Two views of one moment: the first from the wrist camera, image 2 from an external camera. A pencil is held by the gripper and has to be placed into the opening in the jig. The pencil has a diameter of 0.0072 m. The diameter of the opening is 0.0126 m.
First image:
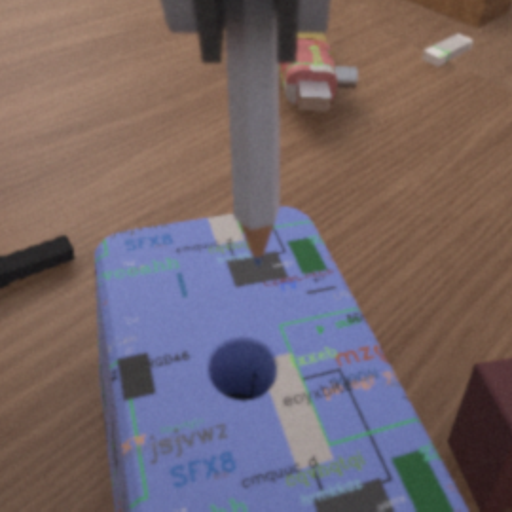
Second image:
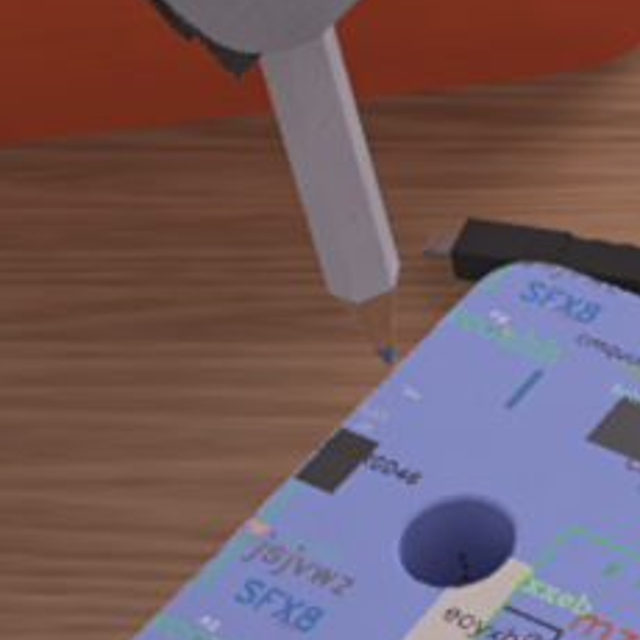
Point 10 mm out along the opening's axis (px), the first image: [247, 330]
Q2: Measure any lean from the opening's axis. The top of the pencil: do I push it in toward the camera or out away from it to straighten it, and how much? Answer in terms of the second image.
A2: In toward the camera, 5 degrees
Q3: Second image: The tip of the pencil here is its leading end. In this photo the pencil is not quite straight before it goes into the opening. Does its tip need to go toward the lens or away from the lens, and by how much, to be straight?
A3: Away from the lens, 5°
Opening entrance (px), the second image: [456, 540]
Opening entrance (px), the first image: [243, 367]
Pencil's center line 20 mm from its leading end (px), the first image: [255, 163]
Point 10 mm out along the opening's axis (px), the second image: [442, 476]
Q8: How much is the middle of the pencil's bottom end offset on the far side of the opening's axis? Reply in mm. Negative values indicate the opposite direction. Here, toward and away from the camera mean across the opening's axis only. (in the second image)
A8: -1.6
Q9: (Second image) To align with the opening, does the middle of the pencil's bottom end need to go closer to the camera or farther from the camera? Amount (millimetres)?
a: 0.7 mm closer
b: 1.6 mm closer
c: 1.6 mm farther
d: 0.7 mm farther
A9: c
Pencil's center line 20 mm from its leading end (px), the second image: [342, 202]
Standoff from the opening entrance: 29.0 mm
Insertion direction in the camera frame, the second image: [0.05, 0.76, 0.65]
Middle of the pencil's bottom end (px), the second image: [388, 362]
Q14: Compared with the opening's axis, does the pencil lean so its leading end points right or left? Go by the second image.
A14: Right
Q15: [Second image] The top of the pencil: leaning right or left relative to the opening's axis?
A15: Left
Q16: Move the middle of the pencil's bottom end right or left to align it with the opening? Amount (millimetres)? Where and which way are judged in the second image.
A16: 2.8 mm right
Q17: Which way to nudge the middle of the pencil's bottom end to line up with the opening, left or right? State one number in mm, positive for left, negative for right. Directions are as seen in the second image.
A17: -2.8
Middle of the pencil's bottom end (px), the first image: [258, 264]
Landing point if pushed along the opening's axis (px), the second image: [433, 558]
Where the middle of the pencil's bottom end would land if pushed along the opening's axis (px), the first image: [244, 383]
